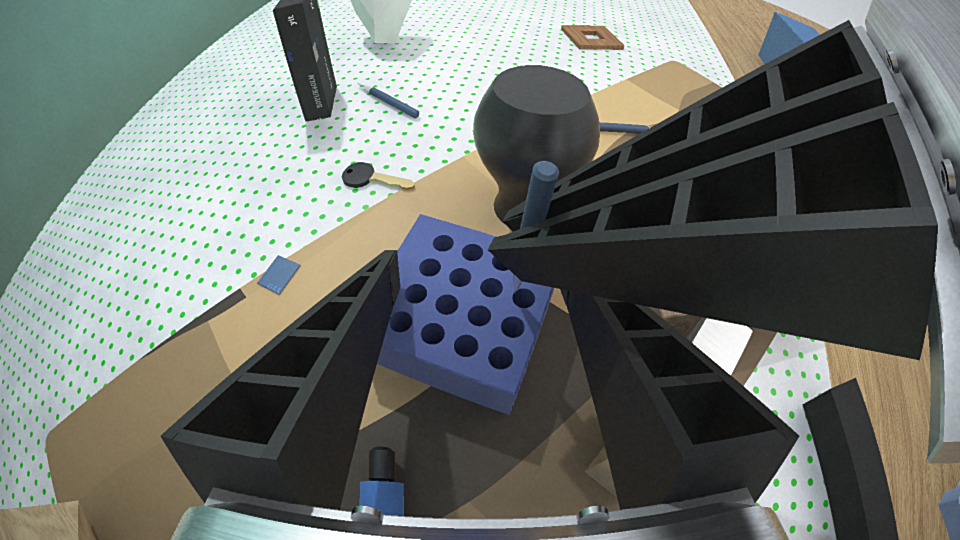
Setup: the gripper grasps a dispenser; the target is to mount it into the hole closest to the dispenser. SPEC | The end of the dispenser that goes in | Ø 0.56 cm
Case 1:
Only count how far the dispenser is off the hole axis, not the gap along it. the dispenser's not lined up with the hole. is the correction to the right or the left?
to the right
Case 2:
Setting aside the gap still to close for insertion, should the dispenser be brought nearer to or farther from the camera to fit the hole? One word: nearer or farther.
nearer
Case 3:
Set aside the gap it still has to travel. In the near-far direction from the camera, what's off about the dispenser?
It's too far from the camera.
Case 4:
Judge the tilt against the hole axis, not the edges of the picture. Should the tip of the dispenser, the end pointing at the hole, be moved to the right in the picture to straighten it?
Yes
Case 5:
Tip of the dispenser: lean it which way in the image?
Right
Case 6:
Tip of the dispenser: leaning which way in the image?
Left
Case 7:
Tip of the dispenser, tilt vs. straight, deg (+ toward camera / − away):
-7°
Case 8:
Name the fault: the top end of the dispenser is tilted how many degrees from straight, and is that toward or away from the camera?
7 degrees toward the camera
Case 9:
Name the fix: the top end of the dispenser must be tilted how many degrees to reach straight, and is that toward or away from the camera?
7 degrees away from the camera
